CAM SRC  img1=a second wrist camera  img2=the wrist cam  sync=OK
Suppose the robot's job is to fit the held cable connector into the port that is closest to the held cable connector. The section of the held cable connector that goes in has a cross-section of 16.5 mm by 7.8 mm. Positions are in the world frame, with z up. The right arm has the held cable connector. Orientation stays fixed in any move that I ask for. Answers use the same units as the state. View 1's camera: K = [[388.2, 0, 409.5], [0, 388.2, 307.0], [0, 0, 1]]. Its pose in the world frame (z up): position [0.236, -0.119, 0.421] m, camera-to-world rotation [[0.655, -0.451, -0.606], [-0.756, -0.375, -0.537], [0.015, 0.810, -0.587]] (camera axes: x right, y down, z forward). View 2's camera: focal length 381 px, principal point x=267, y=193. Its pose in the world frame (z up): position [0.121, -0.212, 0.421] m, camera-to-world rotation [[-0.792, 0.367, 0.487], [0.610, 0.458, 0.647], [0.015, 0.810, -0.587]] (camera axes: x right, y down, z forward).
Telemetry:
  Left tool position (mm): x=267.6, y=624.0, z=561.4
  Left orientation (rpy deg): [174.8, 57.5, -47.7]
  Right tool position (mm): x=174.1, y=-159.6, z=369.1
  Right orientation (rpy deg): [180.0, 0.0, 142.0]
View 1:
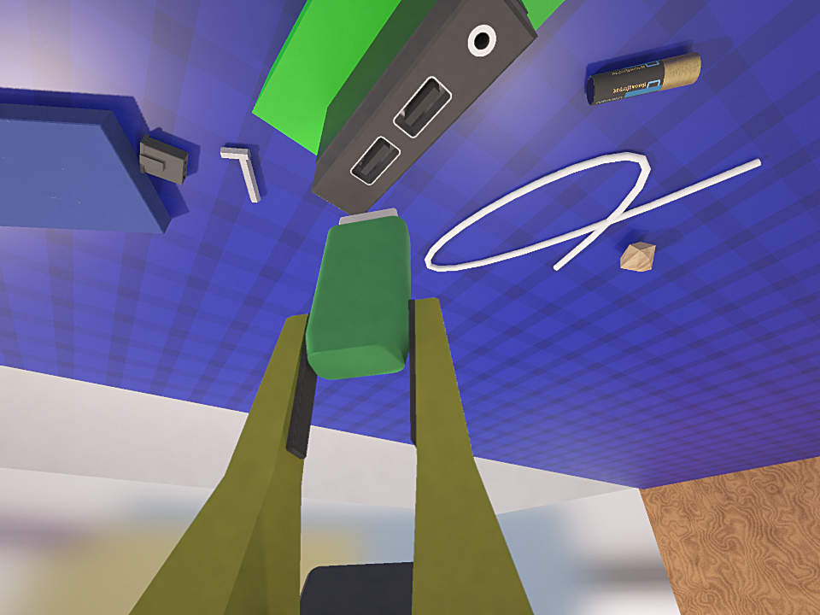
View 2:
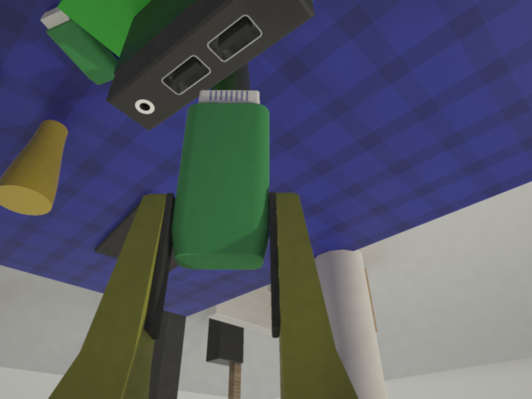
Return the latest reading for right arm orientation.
[180.0, 0.0, 142.0]
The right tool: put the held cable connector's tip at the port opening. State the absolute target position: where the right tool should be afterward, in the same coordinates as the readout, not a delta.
x=174.1, y=-159.6, z=339.2
